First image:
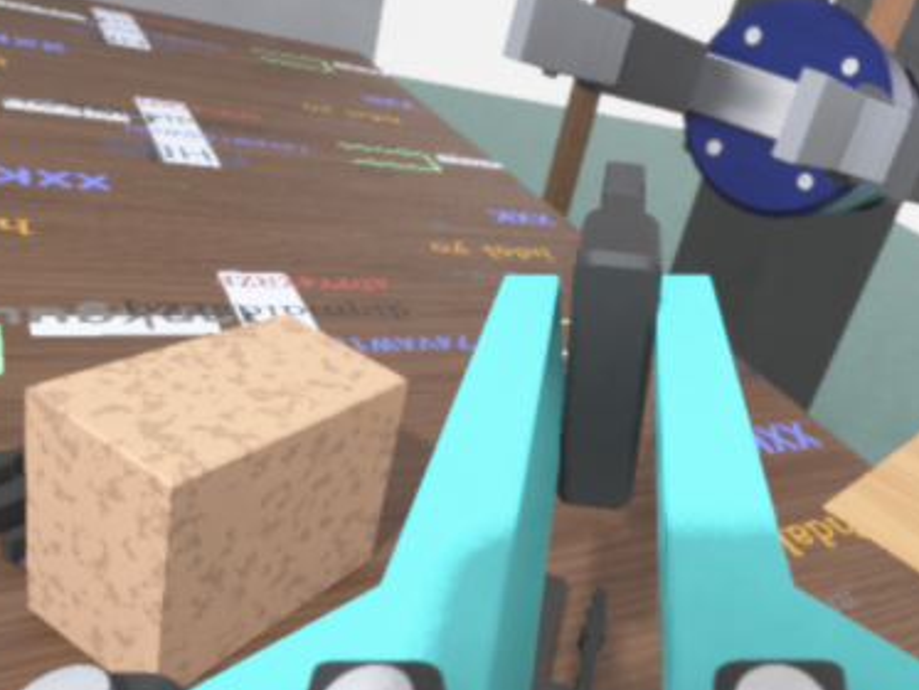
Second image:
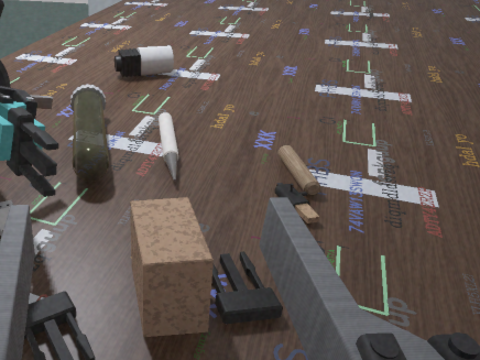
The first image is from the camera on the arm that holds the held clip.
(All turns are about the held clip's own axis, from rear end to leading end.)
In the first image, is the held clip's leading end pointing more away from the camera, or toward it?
Away

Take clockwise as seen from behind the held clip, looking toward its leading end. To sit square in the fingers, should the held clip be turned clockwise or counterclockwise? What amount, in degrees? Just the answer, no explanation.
6.4° counterclockwise

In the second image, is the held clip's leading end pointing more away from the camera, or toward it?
Toward
